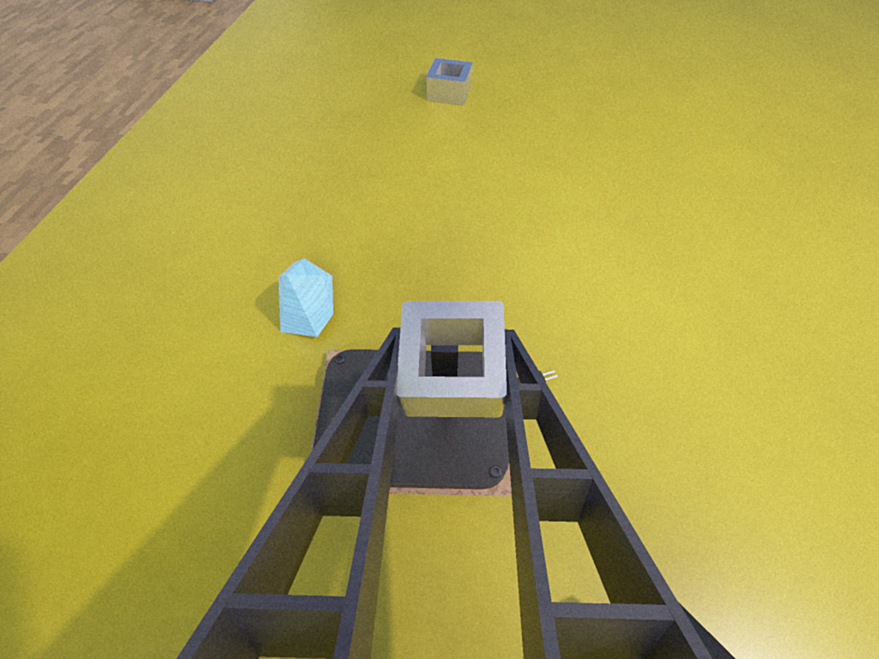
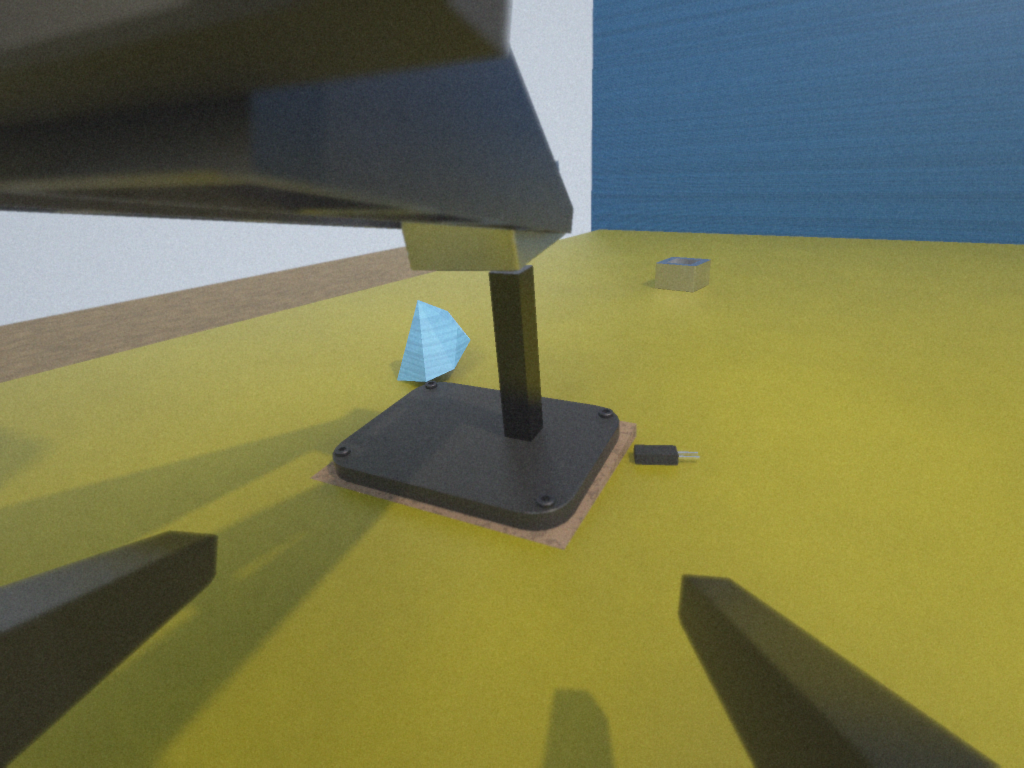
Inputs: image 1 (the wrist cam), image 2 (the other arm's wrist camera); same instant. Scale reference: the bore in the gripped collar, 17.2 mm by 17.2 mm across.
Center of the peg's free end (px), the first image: (444, 340)
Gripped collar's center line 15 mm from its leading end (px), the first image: (452, 350)
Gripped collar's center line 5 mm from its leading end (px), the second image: (487, 230)
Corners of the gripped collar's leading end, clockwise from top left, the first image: (409, 329), (499, 329), (502, 417), (403, 416)
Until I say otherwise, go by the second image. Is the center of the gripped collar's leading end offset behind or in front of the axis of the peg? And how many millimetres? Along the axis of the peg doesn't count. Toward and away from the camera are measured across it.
In front, 14.9 mm
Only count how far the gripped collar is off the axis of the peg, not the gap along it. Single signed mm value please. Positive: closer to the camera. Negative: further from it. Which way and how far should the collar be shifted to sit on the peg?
-14.9
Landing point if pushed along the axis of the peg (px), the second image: (493, 285)
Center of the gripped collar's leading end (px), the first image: (453, 371)
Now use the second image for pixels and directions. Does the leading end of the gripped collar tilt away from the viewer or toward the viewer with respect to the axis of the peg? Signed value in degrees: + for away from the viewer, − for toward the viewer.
2
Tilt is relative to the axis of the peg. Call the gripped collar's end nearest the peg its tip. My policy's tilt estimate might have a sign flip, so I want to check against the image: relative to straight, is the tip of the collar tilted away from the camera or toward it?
The tip is tilted away from the camera.
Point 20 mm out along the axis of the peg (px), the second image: (504, 190)
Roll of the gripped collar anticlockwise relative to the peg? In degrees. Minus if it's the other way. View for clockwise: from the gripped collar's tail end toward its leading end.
0
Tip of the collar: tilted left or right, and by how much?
Right by 4°
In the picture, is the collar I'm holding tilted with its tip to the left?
No
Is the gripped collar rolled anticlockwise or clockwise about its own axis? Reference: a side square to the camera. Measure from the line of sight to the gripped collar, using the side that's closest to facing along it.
Clockwise
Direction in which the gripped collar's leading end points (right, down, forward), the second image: [0.14, 0.87, 0.47]
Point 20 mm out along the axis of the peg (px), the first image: (444, 306)
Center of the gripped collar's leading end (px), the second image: (490, 251)
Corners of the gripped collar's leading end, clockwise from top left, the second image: (408, 270), (469, 236), (567, 233), (517, 271)
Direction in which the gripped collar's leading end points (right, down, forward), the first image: [0.04, 0.45, 0.89]
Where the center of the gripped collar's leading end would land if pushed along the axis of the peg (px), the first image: (453, 382)
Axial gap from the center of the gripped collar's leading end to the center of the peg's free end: 8.2 mm
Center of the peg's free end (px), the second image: (511, 268)
